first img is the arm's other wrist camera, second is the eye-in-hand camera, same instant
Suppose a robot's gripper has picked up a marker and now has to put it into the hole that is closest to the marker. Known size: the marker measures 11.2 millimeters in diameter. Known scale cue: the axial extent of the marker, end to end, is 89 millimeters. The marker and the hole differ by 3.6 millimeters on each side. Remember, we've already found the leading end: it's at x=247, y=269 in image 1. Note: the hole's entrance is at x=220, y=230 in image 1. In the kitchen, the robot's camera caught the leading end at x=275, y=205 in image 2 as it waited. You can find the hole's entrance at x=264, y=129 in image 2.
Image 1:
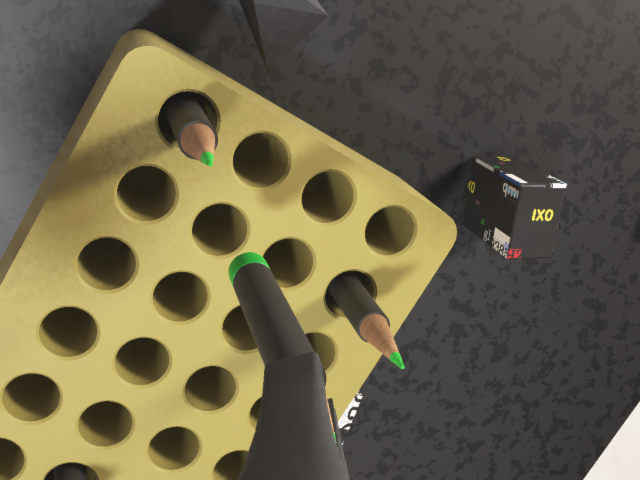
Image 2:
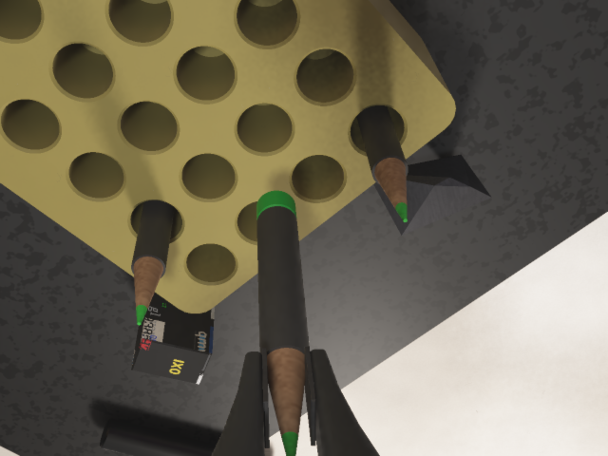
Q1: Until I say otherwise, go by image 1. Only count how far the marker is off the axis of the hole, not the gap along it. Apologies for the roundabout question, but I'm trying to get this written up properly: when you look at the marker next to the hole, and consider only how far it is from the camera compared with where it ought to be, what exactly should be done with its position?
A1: Move it farther from the camera

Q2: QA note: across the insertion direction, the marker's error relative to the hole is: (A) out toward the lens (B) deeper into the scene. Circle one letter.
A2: A

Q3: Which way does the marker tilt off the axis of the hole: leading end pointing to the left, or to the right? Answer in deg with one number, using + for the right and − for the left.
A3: 0

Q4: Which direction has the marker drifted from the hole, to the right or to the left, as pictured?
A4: It has drifted to the right.

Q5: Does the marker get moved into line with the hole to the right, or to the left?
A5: left
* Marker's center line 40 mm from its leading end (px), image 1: x=277, y=333
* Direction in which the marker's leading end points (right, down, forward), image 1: [-0.26, -0.34, 0.90]
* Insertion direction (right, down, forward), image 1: [-0.26, -0.34, 0.90]
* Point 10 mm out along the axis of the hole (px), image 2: x=265, y=144
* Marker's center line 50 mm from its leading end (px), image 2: x=283, y=323
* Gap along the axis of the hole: 41 mm
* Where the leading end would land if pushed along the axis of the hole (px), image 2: x=271, y=136
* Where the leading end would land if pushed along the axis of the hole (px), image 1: x=225, y=222

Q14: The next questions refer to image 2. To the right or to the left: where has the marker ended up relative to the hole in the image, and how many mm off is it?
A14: To the right, 2 mm
